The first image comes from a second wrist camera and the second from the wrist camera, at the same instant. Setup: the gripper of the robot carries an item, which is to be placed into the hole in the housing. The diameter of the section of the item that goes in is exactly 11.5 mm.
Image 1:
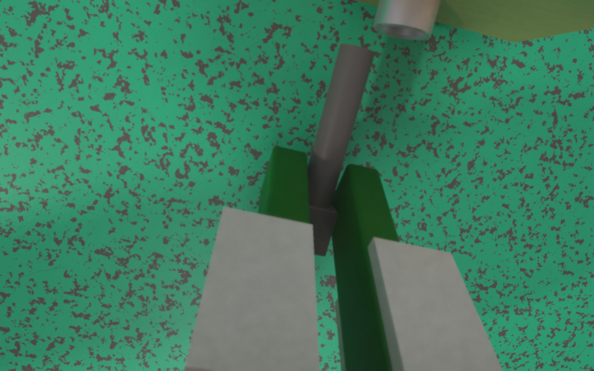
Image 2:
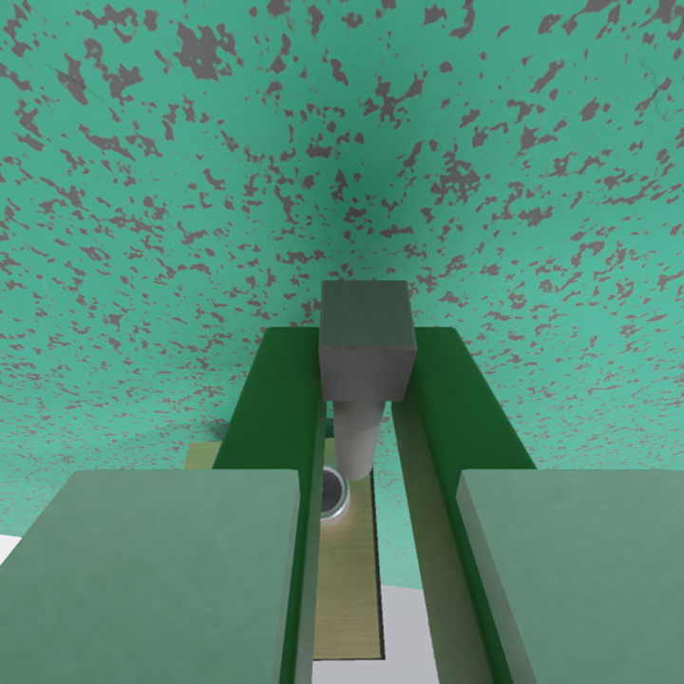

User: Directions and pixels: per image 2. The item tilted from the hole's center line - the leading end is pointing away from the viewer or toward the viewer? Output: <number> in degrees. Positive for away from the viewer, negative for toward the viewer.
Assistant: 0.7
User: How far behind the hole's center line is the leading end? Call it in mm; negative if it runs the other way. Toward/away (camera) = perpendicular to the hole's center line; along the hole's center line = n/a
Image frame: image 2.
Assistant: 4.7
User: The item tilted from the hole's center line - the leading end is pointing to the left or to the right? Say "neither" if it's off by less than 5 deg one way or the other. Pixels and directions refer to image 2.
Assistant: neither
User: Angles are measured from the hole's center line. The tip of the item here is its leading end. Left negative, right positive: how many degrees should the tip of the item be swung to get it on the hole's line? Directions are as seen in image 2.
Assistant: 2.4°
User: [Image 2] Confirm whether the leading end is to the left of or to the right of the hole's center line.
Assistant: right
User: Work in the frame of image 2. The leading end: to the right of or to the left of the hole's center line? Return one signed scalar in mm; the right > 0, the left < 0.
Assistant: 11.4
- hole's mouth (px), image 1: [401, 33]
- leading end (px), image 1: [357, 49]
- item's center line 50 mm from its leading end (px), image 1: [316, 195]
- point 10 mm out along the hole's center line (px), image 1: [392, 67]
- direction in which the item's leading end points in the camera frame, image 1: [0.25, -0.94, -0.22]
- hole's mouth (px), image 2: [321, 489]
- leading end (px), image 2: [354, 460]
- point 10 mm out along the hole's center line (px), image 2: [318, 480]
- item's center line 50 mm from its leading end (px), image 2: [361, 375]
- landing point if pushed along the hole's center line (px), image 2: [354, 467]
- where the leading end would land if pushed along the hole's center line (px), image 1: [362, 28]
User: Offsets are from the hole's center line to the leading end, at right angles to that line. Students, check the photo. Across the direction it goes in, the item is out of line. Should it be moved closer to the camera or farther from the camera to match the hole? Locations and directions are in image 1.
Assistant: Closer
